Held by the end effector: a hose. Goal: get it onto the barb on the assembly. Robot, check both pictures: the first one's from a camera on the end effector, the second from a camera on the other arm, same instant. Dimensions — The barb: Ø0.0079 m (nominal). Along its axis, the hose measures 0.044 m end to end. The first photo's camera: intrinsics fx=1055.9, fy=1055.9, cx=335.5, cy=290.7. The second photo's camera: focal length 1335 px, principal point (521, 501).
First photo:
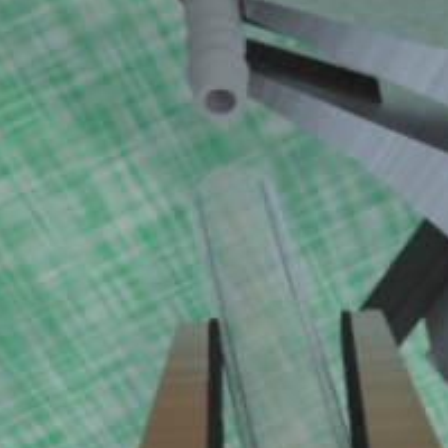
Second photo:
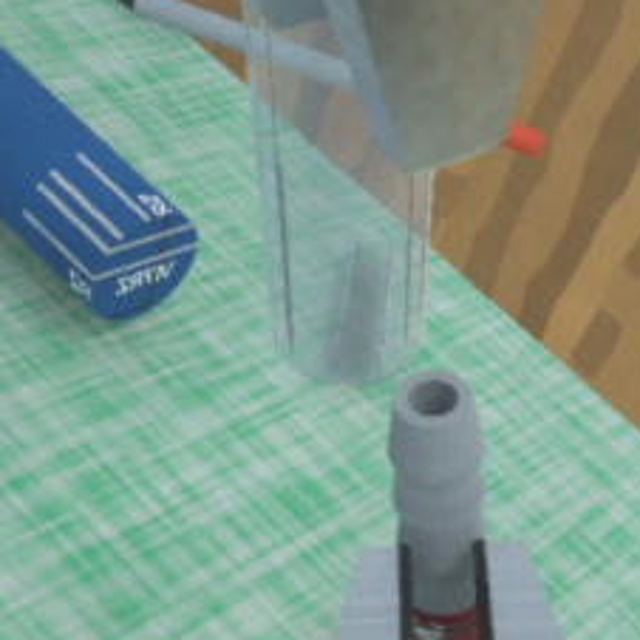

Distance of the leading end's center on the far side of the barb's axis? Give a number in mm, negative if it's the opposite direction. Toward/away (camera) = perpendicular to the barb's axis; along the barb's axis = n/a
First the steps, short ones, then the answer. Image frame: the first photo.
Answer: The first photo: leading end at (230, 196), barb at (220, 101)
The second photo: leading end at (347, 329), barb at (433, 398)
Let g be the gap along the axis, d the offset away from the first photo's camera, and s the offset to the right in the first photo
s ≈ 0.2 mm
In the first photo it looks 11.4 mm out along the axis: 0.64 g + 0.77 d = 11.4
In the second photo it looks 5.1 mm out along the axis: 0.69 g - 0.3 d - 0.66 s = 5.1
Solving: g = 10.3 mm, d = 6.2 mm
So: 6.2
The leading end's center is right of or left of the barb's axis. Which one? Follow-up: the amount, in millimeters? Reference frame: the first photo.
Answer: right, 0.2 mm
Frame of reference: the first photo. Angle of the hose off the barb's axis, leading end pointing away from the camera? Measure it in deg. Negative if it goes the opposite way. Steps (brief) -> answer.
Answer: Leading end at (230, 196)
30 mm back along its center line: (281, 387)
If it were straight, that would be at (249, 398)
The difference has a component of 5.6 px closer to the camera
At about 5.49 px/mm, that's 5.6 / 5.49 = 1.0 mm
Its back end leans asin(1.0 / 30) = 2° that way, so its leading end points farther from the camera
So: 2
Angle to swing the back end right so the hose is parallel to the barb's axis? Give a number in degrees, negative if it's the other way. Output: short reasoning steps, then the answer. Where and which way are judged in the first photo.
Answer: Leading end at (230, 196)
30 mm back along its center line: (281, 387)
If it were straight, that would be at (249, 398)
The difference has a component of 32.7 px right
At about 9.63 px/mm, that's 32.7 / 9.63 = 3.4 mm
Its back end leans asin(3.4 / 30) = 7° that way, so its leading end points left
So: -7
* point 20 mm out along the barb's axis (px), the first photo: (230, 217)
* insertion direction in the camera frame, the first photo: [-0.13, -0.76, 0.64]
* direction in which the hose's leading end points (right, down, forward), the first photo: [-0.24, -0.72, 0.65]
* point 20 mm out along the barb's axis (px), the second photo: (421, 186)
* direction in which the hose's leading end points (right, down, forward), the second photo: [-0.10, 0.57, 0.82]
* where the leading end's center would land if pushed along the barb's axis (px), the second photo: (360, 429)
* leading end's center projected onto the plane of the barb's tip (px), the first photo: (225, 140)
